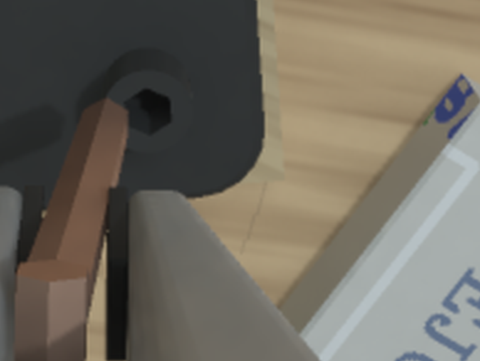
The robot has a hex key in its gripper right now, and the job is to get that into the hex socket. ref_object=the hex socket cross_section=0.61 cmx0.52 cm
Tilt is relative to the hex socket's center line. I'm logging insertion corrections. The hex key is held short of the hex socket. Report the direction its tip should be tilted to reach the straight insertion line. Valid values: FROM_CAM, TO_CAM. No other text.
TO_CAM

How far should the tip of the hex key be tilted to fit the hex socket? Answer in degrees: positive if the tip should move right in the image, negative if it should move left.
-3°

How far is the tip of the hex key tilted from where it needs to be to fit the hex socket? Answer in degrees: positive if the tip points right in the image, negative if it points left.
+3°

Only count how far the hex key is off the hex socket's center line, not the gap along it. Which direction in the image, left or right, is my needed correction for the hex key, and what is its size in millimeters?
Right, 4.8 mm

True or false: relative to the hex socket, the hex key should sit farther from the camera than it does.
True

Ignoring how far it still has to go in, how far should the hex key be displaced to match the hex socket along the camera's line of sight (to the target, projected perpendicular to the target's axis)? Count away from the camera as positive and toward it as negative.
+2.3 mm

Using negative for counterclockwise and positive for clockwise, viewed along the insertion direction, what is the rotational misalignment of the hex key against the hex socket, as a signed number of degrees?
+7°

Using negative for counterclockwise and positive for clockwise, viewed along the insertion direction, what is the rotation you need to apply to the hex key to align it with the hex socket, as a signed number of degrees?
-7°

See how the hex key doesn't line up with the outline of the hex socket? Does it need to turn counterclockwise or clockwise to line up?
counterclockwise
